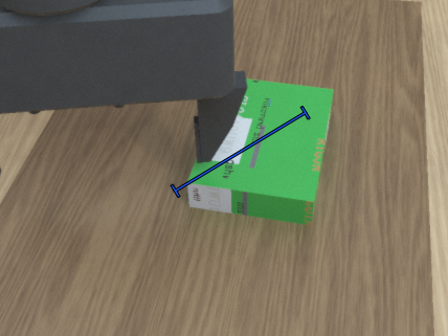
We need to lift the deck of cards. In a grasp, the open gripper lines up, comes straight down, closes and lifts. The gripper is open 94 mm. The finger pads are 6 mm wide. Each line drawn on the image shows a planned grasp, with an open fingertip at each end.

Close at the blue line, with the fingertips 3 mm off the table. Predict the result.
A finger hits the deck of cards on the way in.
